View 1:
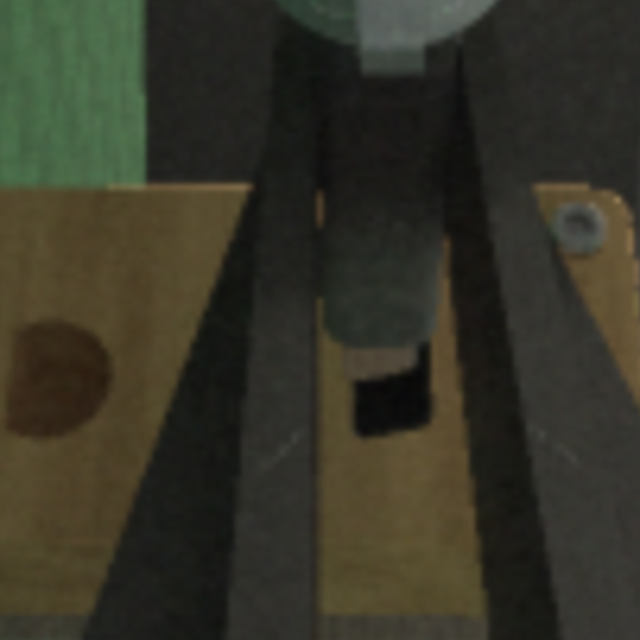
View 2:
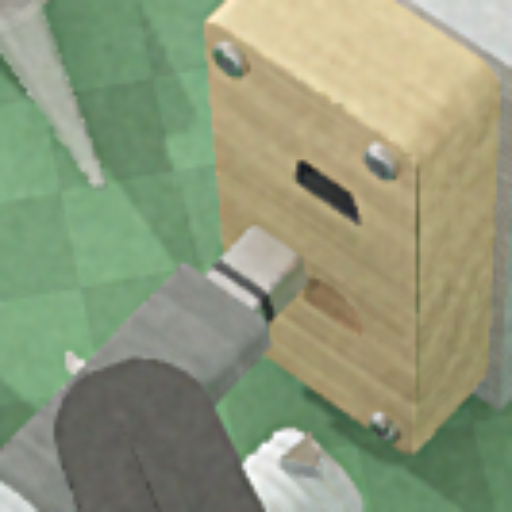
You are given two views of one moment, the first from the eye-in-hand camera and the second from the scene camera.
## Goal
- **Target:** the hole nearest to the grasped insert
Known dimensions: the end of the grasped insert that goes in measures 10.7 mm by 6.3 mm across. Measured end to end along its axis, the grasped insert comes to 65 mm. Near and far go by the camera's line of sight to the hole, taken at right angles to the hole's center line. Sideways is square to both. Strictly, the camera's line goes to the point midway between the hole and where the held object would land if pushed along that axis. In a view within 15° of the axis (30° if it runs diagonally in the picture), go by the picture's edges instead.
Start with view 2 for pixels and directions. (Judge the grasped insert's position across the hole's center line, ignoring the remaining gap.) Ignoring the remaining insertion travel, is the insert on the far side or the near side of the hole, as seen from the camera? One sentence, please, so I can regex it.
It is on the far side.
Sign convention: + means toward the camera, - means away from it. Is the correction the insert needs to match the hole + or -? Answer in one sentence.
The correction is +.
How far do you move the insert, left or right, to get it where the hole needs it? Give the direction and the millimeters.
1.1 mm left
